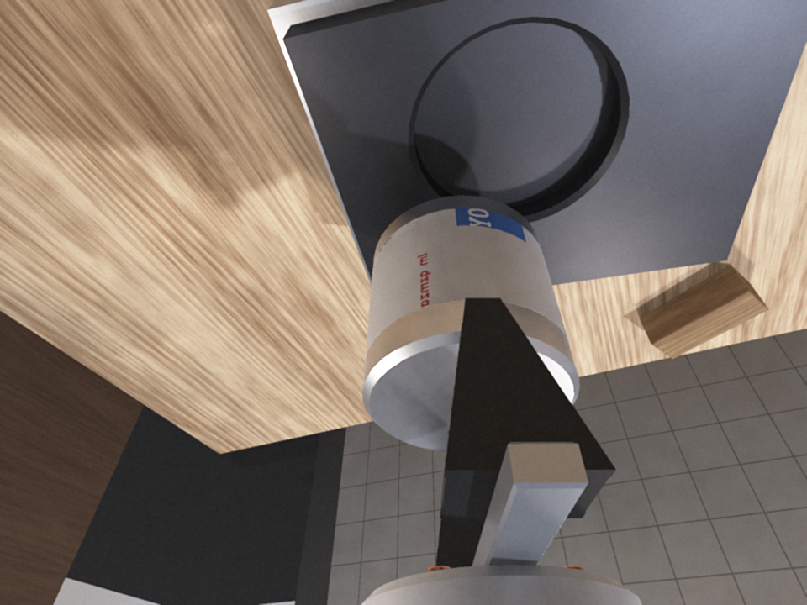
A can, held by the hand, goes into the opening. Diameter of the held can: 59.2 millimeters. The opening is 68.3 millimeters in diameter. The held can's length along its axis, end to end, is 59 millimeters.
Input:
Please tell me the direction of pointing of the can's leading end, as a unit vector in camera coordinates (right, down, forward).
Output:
[0.00, -0.72, 0.69]
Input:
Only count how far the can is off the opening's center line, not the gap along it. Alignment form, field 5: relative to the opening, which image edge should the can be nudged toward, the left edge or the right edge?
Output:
Right edge
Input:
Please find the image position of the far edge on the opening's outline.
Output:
(525, 219)
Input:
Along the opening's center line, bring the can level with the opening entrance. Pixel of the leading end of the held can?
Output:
(452, 227)
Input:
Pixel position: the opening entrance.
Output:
(516, 138)
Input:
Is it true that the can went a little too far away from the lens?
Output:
Yes
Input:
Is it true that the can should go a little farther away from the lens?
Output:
No
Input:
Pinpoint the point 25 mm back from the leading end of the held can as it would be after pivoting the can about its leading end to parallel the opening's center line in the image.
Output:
(461, 313)
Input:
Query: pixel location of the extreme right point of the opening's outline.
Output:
(622, 112)
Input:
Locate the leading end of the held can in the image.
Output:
(456, 262)
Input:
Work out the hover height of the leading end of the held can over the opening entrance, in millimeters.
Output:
20.6 mm
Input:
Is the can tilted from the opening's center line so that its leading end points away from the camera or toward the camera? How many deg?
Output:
0°
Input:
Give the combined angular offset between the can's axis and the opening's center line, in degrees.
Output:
0°
